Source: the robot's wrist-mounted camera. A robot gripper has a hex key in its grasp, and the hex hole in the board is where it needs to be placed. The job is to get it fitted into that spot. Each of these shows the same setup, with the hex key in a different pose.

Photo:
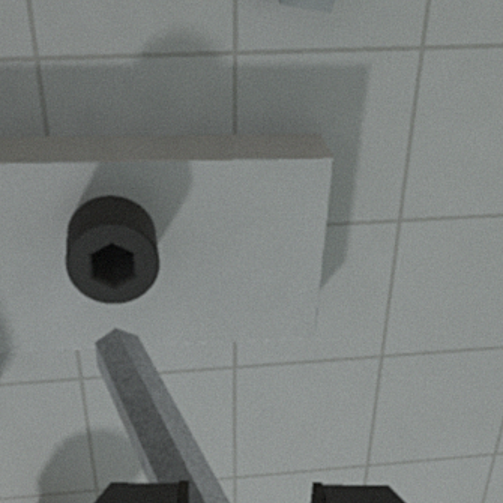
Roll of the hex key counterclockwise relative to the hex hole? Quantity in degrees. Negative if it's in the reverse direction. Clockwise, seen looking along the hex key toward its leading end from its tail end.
0
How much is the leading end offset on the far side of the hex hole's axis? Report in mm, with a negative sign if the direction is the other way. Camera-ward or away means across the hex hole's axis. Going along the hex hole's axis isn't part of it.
4.9
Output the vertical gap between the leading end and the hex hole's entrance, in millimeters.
18.3

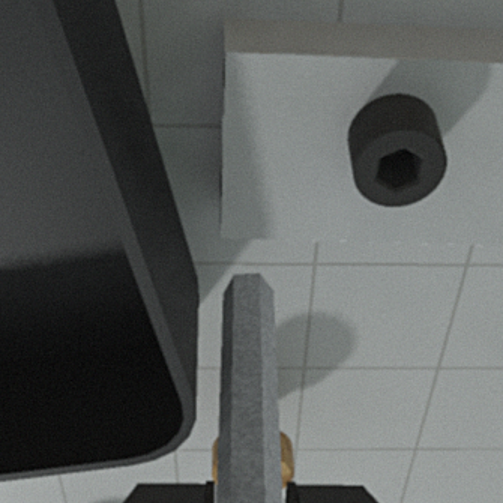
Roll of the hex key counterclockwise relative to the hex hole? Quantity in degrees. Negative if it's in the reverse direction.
-24
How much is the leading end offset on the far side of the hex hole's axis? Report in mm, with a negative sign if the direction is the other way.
1.4
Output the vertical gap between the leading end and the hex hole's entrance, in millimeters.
23.4

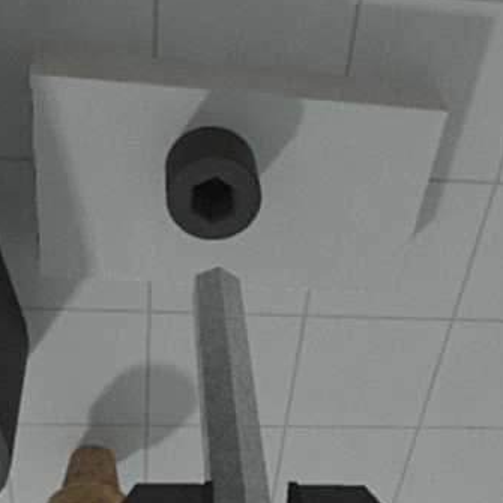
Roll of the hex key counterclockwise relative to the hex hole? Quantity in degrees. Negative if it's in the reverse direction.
-2
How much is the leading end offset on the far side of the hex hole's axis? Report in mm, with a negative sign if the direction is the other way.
5.1
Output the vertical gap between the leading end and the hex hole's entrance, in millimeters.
17.3

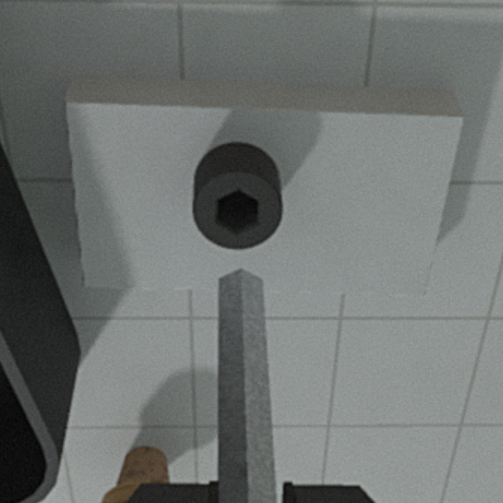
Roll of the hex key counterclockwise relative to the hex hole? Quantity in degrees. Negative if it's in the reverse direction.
0
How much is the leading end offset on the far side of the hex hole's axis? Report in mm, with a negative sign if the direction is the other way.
0.0
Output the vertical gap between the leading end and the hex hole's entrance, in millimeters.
23.4

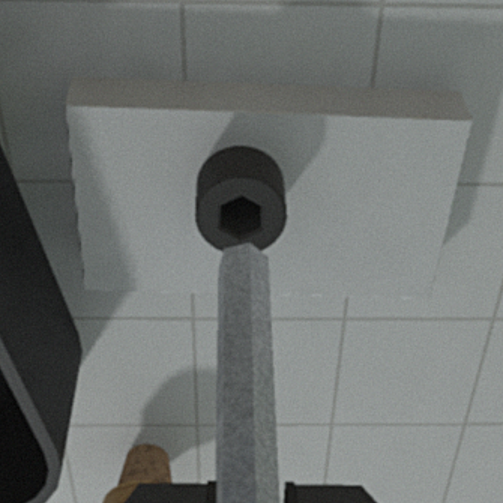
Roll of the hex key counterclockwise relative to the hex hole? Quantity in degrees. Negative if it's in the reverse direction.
-12
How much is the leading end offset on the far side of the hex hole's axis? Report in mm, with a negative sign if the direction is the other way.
-5.0
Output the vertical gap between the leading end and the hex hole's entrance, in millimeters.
20.3

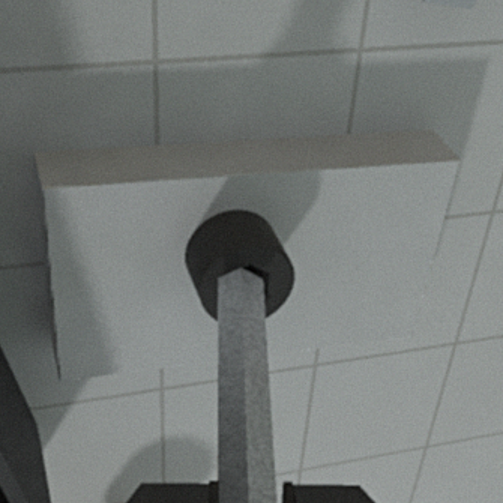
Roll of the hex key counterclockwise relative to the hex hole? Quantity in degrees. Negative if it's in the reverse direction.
2
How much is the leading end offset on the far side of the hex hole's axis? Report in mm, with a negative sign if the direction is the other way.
-2.9
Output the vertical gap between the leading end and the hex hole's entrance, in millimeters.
2.6

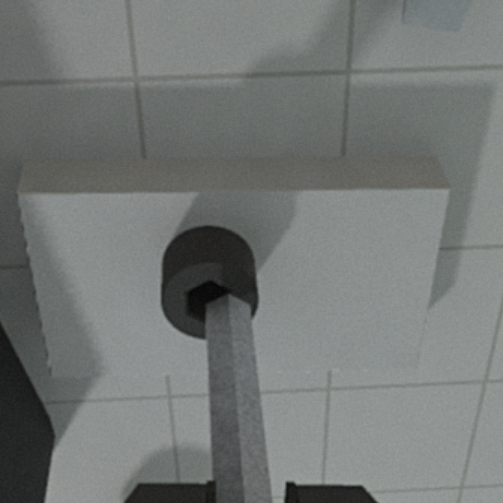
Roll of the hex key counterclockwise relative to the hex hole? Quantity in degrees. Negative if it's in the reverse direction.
-2
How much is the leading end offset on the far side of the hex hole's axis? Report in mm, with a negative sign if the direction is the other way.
-0.1
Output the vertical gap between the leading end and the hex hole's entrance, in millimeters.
3.5

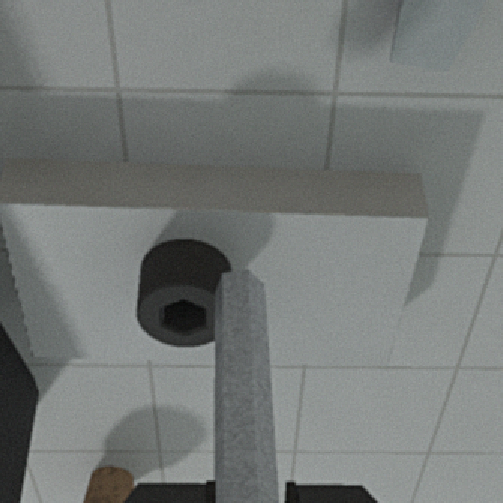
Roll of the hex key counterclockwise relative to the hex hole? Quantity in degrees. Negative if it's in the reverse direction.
-16
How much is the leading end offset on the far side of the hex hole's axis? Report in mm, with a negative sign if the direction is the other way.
-10.1
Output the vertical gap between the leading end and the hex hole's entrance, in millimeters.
2.4
